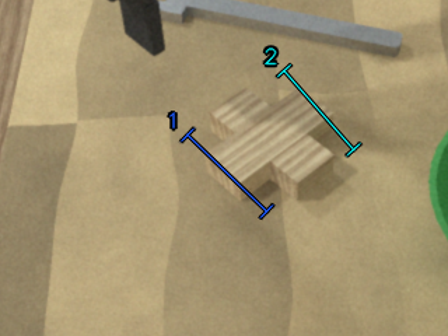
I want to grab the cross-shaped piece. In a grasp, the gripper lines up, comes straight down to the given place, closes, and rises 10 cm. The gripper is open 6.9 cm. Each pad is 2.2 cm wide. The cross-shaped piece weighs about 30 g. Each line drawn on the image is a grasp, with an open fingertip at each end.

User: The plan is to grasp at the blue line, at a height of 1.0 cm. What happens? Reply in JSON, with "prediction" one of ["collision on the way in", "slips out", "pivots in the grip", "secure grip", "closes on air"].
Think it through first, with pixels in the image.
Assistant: Open fingertips: [187, 135] and [266, 211]
Way in: clear.
The fingers overlap it by 0.5 cm from their tips.
Width at the pads: 2.8 cm
Once gripped, the pads press on it head-on.
Weight: about 30 g
Center of mass: [270, 142], 3.0 cm horizontally from the middle of where it's gripped
The pads can hold that.
Answer: {"prediction": "secure grip"}
